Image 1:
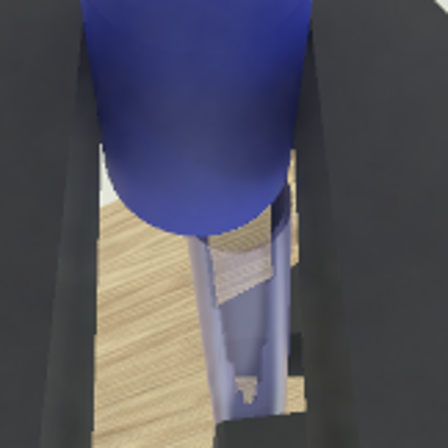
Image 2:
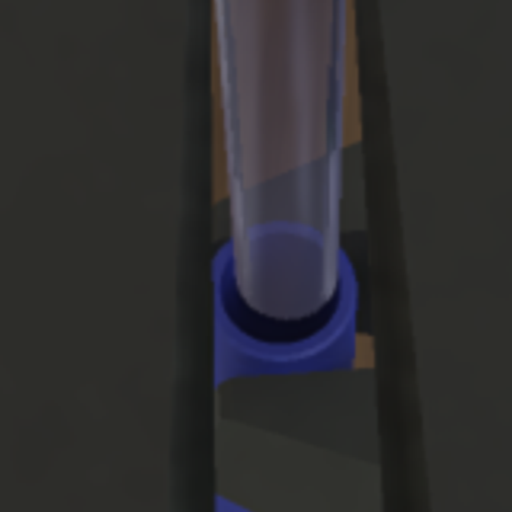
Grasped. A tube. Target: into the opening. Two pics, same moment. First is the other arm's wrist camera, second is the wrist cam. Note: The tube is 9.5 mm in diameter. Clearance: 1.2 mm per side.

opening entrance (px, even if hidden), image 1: [197, 150]
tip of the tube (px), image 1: [236, 200]
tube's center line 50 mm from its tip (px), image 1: [246, 364]
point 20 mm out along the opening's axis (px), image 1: [198, 239]
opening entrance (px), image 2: [280, 287]
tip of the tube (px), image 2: [286, 270]
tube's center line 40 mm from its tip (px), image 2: [281, 38]
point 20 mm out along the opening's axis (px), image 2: [276, 183]
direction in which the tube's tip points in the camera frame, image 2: [0.03, 0.63, 0.78]
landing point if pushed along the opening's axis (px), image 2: [288, 318]
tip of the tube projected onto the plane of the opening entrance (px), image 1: [239, 155]
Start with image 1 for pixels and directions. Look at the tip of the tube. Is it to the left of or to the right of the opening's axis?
right
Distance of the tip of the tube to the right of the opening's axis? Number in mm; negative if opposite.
3.3
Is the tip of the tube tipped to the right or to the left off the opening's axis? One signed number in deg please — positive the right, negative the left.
-2
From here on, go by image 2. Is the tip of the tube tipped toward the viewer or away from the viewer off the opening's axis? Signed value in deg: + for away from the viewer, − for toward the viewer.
2
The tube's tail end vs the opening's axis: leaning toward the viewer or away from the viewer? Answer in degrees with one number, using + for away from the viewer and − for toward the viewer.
-2
